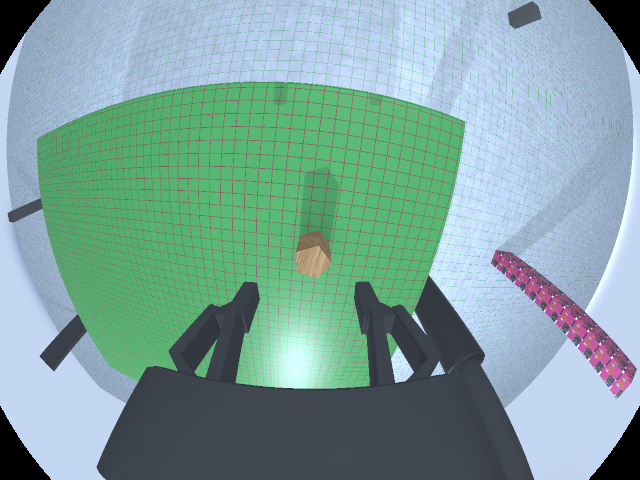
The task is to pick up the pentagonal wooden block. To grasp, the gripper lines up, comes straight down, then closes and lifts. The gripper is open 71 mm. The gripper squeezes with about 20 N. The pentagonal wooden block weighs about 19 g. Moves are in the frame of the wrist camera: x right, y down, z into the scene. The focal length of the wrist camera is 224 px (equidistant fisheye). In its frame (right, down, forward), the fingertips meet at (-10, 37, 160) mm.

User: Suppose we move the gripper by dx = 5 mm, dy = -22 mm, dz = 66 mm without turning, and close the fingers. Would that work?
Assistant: Yes

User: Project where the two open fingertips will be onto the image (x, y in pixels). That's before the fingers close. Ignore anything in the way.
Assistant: (280, 255) and (349, 255)

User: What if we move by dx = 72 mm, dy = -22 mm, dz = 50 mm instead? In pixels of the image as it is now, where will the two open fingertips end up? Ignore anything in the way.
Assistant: (348, 256) and (417, 254)

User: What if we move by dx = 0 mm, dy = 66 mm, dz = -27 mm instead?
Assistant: (256, 384) and (356, 386)
